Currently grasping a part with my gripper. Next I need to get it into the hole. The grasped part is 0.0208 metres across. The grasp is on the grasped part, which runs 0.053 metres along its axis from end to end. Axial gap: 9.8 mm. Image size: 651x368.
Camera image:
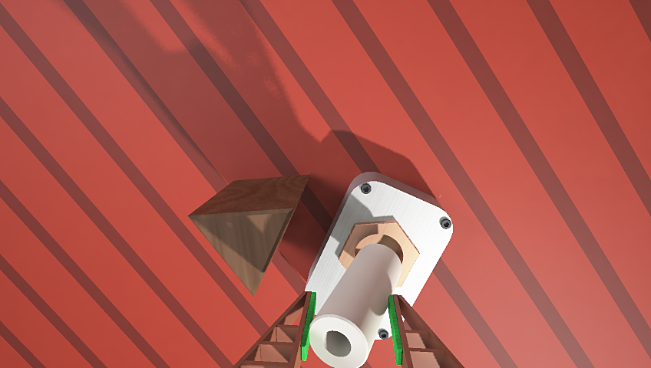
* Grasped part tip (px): (378, 265)
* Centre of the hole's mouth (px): (378, 256)
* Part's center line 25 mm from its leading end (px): (362, 295)
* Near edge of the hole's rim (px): (375, 234)
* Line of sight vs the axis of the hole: 25°
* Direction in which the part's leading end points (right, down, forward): [0.37, -0.28, 0.88]
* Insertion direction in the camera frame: [0.08, -0.25, 0.97]
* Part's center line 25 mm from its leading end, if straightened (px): (382, 294)
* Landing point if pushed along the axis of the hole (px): (377, 255)
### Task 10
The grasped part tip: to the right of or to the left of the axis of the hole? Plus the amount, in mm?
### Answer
0.6 mm left
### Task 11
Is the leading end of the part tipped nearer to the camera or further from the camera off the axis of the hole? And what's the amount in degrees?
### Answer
1° nearer
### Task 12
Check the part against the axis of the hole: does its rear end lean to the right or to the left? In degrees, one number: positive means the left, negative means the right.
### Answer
18
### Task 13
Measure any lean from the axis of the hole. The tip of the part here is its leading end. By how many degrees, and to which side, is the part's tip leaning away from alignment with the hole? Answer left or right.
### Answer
18 degrees, right
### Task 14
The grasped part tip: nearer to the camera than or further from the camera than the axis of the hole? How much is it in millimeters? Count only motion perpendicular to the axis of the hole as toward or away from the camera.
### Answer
0.7 mm nearer
